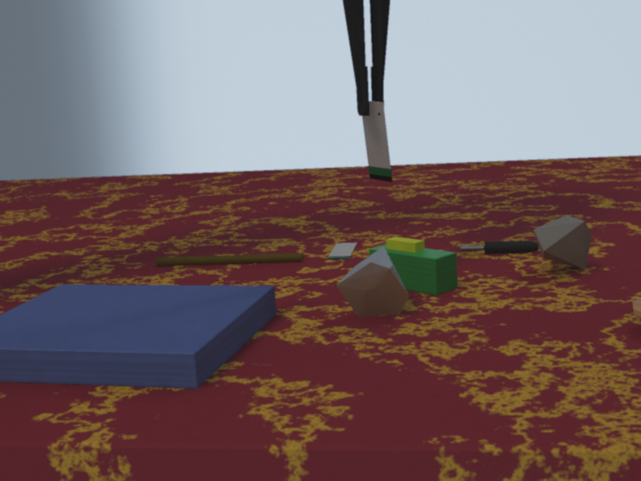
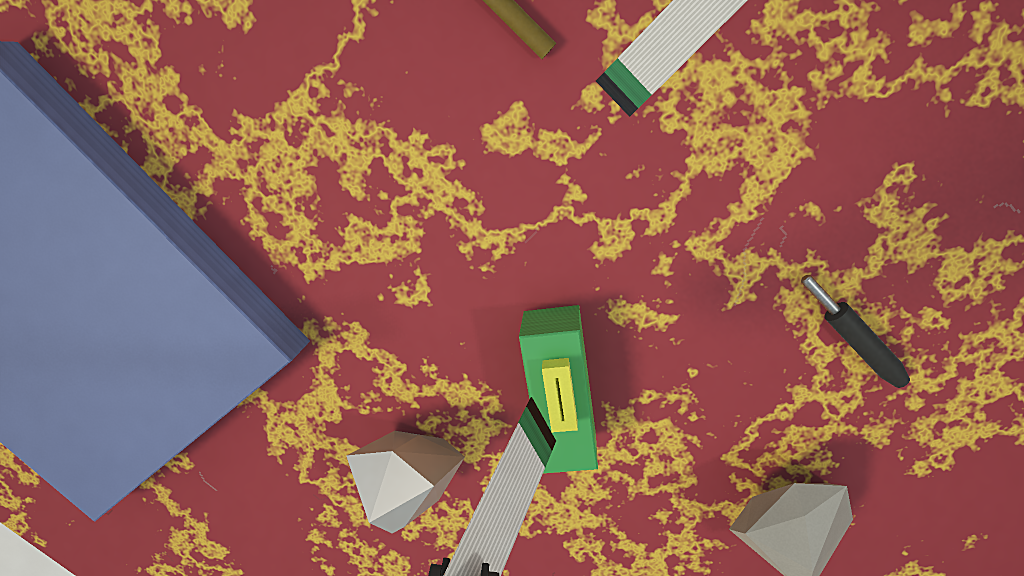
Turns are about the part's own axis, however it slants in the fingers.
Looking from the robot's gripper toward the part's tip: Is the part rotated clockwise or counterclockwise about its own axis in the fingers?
Counterclockwise

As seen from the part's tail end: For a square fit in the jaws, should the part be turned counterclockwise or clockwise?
Clockwise

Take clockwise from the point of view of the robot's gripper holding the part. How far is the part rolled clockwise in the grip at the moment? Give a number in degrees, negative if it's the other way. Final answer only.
-34.4
